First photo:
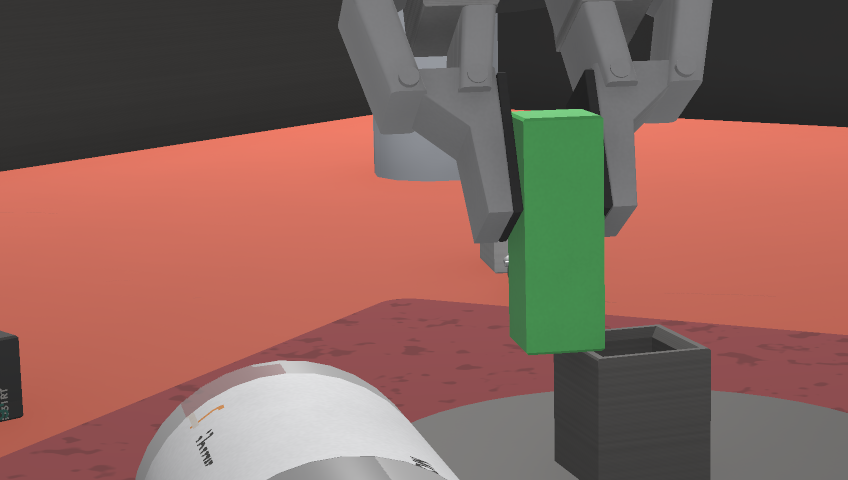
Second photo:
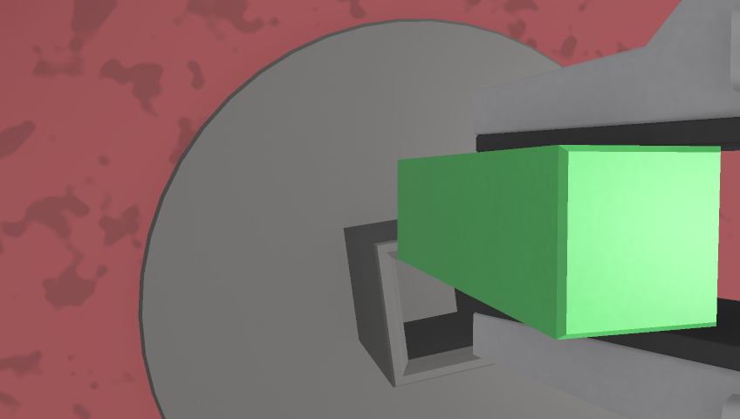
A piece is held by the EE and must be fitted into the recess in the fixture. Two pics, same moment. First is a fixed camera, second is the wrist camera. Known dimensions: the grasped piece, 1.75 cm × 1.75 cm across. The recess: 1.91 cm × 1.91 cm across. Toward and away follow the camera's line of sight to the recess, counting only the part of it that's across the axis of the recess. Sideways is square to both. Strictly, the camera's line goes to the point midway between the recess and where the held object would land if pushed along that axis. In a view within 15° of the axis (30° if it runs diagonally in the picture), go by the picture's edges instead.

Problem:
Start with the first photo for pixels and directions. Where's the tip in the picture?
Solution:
(556, 344)
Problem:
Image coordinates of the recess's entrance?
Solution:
(630, 340)
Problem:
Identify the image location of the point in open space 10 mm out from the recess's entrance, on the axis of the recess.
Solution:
(630, 297)
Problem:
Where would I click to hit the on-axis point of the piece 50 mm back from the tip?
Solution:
(553, 120)
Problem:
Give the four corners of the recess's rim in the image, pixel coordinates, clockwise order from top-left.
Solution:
(575, 335), (652, 328), (687, 346), (607, 354)
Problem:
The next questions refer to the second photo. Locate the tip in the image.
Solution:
(442, 208)
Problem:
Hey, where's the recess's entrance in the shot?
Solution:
(453, 303)
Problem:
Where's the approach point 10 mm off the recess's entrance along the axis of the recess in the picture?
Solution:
(475, 316)
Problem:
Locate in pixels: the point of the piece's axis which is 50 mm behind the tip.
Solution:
(634, 238)
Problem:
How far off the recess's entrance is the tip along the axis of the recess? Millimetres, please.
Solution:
1 mm
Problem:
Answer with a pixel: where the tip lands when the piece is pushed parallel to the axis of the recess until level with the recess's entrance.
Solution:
(441, 208)
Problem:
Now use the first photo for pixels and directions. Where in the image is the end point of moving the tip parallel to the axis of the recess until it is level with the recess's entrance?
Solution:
(556, 347)
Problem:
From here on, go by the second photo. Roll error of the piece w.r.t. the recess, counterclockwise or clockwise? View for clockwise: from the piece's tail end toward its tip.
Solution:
clockwise
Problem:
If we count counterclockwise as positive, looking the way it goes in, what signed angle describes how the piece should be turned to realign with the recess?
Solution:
8°
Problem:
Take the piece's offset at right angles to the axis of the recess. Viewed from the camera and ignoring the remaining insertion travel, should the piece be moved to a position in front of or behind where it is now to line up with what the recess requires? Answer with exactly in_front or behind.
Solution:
behind
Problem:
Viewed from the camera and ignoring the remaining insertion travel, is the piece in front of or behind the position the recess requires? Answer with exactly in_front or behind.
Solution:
in_front
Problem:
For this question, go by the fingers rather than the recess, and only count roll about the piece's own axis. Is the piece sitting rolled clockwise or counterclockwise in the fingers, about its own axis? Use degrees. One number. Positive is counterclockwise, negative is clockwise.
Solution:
0
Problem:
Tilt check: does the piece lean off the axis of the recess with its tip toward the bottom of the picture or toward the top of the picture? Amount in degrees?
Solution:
0°
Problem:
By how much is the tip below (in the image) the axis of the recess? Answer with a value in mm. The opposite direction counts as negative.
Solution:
-15
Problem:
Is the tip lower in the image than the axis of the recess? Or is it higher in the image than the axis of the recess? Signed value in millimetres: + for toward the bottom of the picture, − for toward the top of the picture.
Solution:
-15
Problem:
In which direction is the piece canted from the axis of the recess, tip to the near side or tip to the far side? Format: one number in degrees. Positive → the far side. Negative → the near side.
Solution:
0
